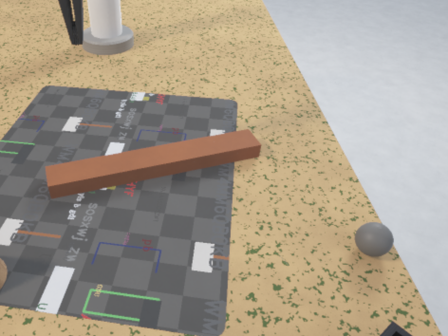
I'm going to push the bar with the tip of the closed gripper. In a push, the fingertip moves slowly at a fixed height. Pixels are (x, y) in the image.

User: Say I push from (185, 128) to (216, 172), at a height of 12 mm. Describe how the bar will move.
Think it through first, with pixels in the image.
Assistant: In the image, it goes mostly down.
The center of mass is at (156, 161).
The push's line passes right of the center of mass.
Pushing down, right of the center of mass, turns it clockwise.
Answer: It slides, and turns clockwise by about 30° (seen from above).
